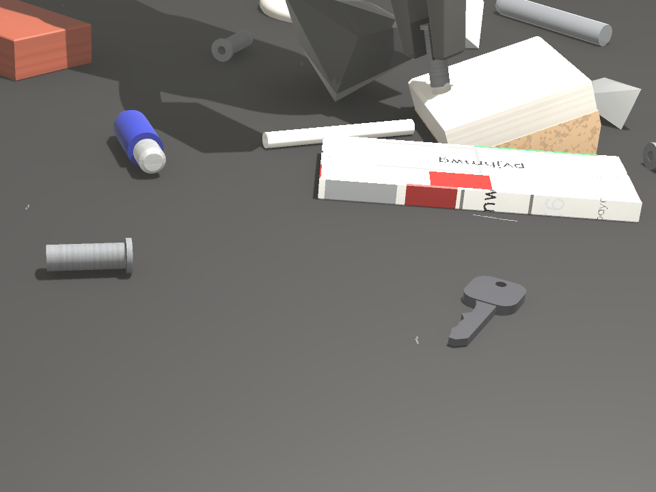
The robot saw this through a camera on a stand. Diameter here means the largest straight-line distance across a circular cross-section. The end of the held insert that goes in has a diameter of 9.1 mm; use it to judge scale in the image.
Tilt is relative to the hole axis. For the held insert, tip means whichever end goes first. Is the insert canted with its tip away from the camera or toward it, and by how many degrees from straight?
Tip toward the camera, 14°

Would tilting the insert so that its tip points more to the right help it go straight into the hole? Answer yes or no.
yes

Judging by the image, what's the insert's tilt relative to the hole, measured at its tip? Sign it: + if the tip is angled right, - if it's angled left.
-8°
